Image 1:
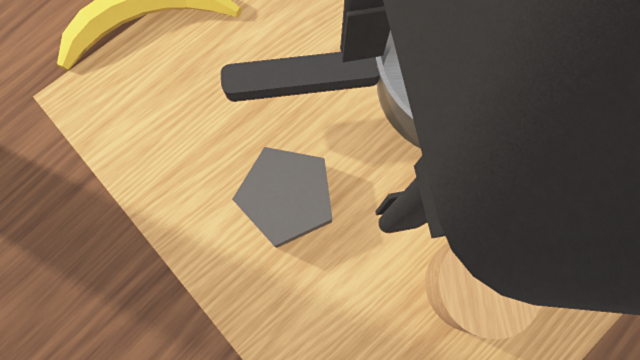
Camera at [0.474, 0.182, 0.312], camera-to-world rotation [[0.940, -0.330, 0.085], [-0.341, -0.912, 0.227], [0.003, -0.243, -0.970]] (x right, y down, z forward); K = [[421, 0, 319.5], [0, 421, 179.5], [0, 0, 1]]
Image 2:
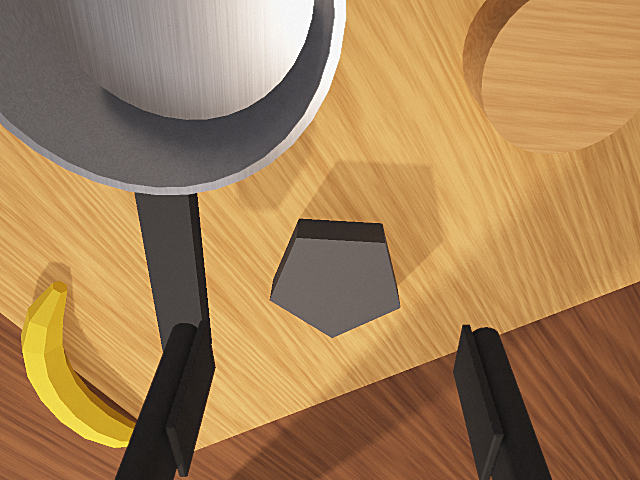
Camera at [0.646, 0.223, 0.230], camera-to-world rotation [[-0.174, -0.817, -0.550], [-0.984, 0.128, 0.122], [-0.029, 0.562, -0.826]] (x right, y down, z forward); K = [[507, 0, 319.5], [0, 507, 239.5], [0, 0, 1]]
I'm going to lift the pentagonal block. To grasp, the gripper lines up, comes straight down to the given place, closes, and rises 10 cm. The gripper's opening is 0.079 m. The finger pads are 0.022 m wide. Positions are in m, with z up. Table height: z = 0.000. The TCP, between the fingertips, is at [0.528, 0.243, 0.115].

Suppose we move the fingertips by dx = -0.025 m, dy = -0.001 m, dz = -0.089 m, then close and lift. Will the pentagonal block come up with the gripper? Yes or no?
No

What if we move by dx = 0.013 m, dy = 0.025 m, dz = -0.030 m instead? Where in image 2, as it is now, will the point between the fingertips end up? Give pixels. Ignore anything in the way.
[259, 267]

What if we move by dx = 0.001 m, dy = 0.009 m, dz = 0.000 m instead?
[306, 346]

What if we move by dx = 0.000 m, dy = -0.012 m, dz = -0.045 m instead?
[365, 259]

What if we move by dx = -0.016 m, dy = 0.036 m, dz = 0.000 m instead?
[240, 389]

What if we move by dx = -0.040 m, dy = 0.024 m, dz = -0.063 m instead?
[298, 313]

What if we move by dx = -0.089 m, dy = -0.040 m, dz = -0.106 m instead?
[427, 312]

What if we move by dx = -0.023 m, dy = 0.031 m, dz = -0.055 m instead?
[274, 298]

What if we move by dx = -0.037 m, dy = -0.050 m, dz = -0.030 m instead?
[473, 344]
